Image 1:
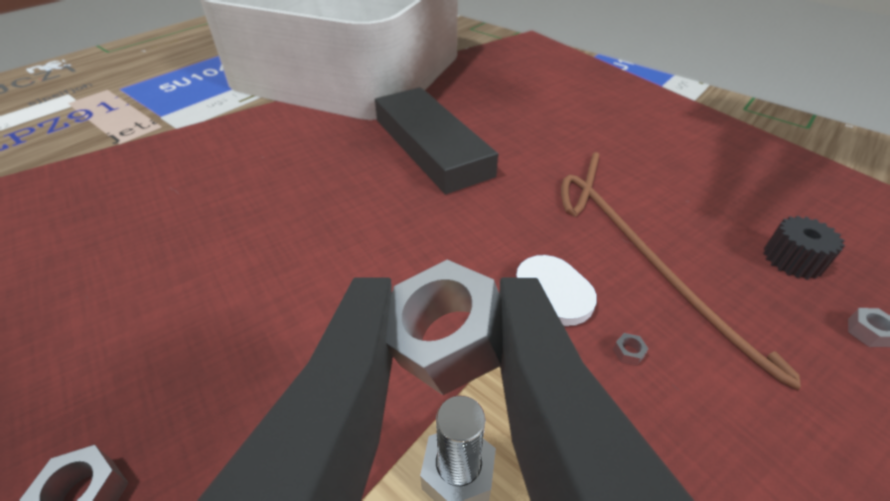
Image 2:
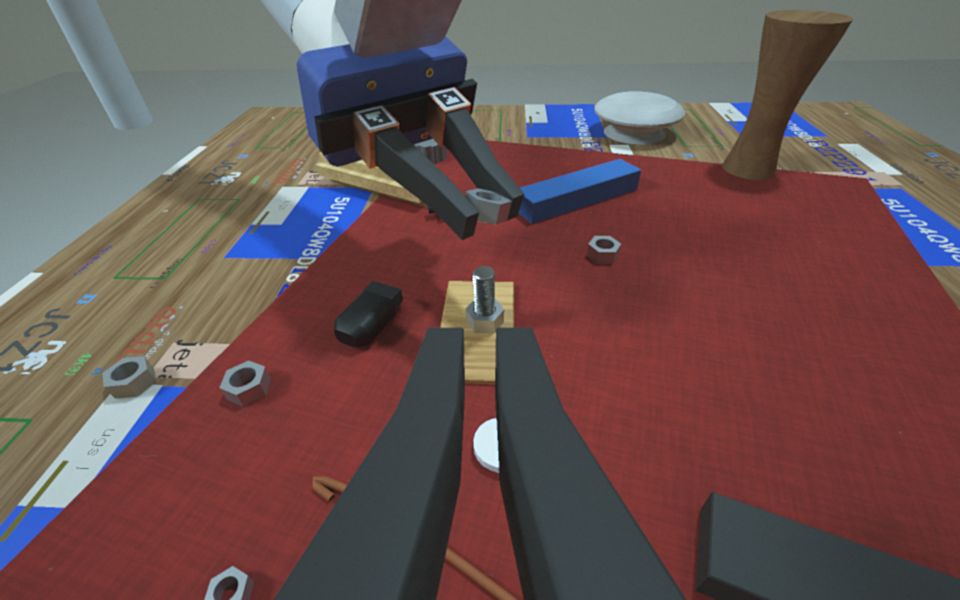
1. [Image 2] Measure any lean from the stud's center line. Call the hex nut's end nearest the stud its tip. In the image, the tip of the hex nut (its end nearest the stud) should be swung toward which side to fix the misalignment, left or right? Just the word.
right

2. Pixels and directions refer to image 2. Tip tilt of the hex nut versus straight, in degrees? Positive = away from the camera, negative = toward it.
-12°

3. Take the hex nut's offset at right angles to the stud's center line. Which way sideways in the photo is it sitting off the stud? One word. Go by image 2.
right

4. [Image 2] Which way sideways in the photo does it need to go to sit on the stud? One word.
left

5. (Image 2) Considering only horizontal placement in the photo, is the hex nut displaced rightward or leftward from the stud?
It's displaced rightward.

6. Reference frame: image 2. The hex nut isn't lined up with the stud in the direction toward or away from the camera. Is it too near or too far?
Too far
